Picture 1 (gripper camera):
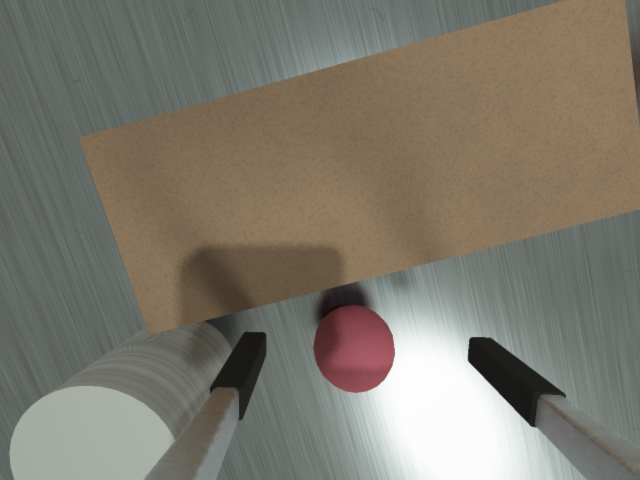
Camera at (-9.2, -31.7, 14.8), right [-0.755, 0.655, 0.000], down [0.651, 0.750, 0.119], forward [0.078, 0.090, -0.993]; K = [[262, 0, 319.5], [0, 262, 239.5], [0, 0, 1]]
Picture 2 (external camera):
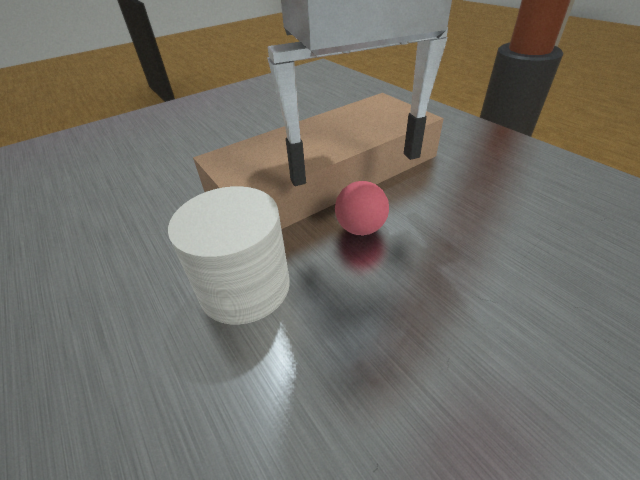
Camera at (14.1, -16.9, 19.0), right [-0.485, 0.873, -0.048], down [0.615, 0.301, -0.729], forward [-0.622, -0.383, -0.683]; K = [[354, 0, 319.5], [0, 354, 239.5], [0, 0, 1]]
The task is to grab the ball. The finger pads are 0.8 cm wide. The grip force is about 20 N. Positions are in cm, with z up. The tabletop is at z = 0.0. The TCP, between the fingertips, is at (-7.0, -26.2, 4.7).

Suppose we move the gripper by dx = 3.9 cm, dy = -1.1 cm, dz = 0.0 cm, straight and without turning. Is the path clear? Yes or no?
No
